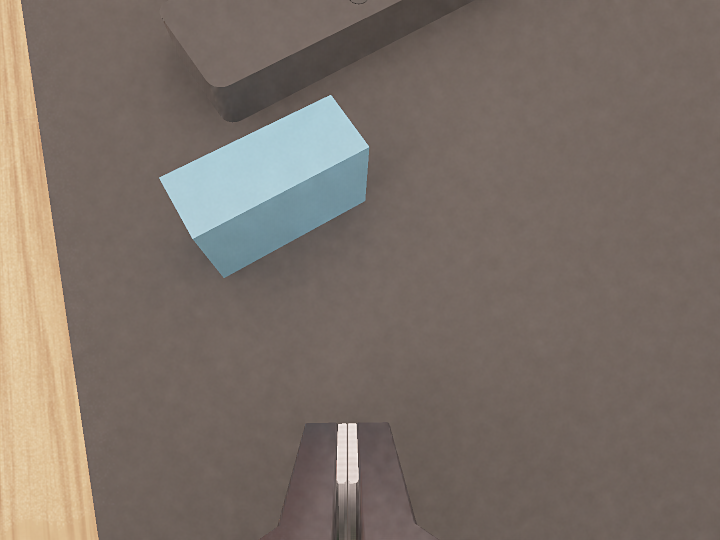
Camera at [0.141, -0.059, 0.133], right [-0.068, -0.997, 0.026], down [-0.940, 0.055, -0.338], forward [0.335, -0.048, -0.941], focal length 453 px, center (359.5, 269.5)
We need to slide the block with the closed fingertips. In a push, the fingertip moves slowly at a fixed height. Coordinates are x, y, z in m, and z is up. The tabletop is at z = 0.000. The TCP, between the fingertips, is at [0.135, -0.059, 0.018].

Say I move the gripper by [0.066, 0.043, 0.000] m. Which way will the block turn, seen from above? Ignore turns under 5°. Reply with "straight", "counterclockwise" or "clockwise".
clockwise
